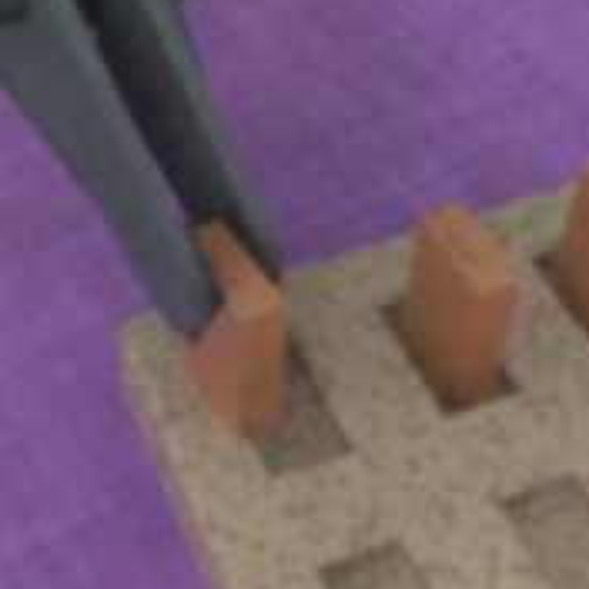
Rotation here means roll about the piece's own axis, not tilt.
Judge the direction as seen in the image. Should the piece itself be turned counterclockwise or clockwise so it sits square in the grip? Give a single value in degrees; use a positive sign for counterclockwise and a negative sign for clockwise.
0
